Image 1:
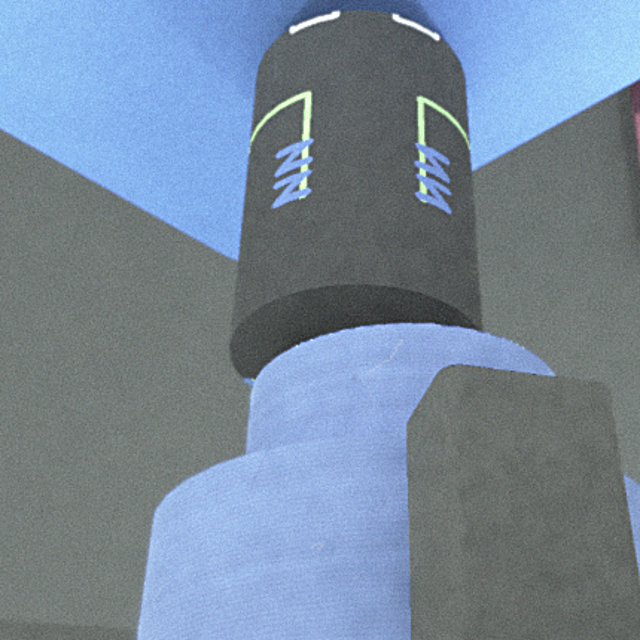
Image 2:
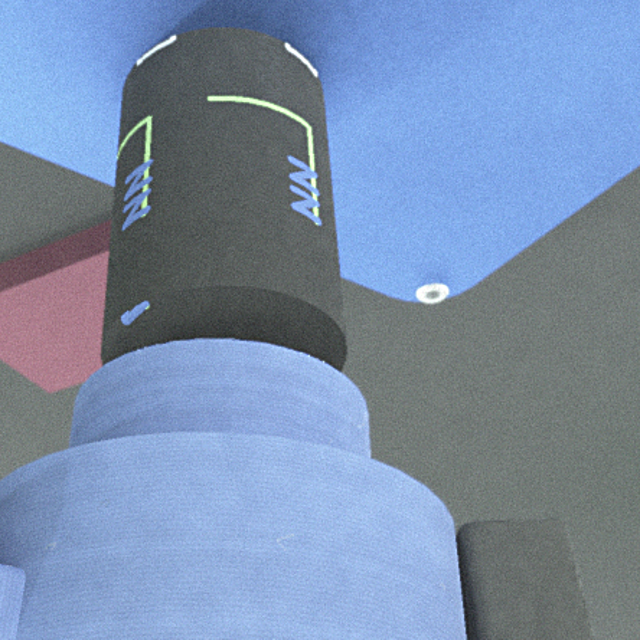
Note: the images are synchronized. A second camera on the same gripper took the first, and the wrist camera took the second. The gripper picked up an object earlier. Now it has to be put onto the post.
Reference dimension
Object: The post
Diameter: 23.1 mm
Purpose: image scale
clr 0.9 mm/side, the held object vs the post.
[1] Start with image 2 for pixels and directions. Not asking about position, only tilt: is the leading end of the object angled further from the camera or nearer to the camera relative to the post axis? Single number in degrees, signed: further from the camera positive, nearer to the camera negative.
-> 0
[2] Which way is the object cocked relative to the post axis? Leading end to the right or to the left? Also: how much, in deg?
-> right, 2°
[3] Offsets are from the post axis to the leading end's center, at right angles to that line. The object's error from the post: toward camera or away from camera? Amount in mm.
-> Away from camera, 4.6 mm.
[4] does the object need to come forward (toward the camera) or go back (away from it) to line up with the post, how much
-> forward, 4.6 mm
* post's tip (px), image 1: (358, 355)
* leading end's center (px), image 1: (406, 398)
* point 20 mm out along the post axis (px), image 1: (354, 573)
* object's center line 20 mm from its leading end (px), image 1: (407, 626)
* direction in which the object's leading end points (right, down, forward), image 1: [-0.03, -0.81, 0.59]
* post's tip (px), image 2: (224, 357)
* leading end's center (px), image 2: (221, 416)
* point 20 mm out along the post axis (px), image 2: (225, 566)
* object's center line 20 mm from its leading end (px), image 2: (212, 630)
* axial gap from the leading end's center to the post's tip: 3.6 mm
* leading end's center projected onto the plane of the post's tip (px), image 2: (221, 383)
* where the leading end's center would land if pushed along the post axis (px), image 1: (405, 363)
